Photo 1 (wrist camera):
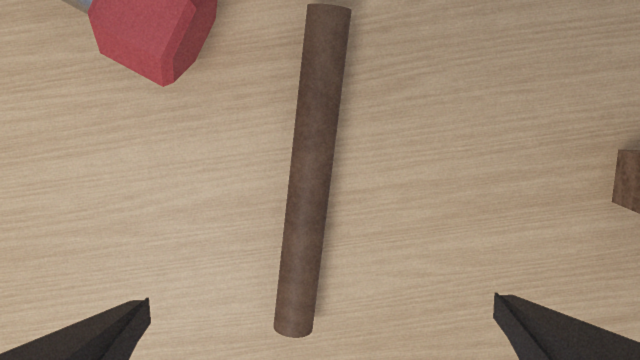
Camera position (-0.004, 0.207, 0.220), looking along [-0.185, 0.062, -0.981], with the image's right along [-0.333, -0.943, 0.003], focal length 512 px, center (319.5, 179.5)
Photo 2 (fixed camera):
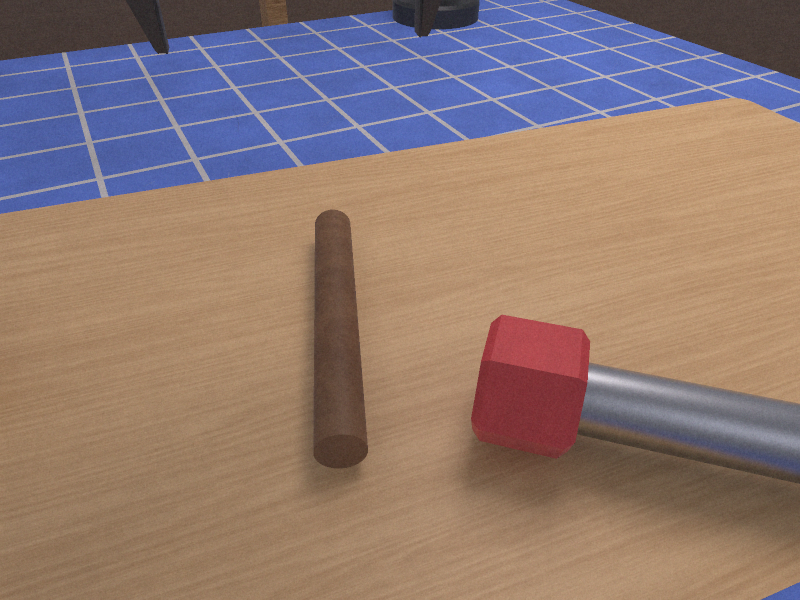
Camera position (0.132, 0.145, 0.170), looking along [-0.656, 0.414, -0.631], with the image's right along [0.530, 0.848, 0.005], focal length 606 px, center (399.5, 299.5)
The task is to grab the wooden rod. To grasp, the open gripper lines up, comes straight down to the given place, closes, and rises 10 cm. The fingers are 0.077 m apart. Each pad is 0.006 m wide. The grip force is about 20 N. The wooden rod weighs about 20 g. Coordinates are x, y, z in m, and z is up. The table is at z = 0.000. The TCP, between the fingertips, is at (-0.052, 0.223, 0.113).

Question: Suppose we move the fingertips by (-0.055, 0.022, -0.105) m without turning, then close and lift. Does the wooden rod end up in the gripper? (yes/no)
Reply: yes

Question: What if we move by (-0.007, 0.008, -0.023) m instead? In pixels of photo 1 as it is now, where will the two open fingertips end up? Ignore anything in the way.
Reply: (158, 304) and (442, 300)

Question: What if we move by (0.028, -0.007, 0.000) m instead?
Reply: (128, 187) and (488, 182)

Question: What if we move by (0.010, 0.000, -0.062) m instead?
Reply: (197, 203) and (424, 199)
